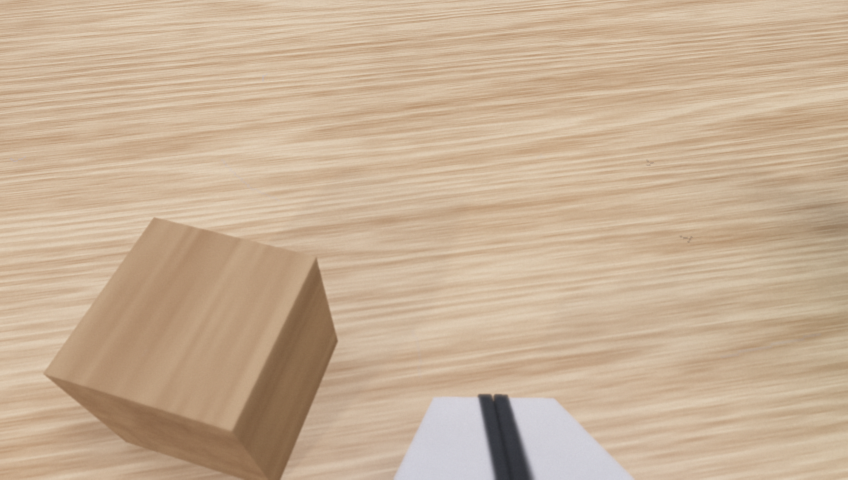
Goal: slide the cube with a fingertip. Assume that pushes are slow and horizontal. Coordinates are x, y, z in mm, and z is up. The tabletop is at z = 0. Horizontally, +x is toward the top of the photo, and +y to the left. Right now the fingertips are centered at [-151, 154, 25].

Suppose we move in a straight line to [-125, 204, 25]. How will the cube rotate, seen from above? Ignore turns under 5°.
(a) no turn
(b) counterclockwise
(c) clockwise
b

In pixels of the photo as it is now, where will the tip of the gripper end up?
[217, 279]

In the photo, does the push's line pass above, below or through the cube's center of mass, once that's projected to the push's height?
Above it

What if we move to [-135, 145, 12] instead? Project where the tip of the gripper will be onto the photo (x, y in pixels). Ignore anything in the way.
[525, 361]

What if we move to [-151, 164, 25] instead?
[427, 416]

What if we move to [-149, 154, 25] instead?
[491, 405]

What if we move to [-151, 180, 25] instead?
[331, 416]

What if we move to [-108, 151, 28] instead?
[493, 200]
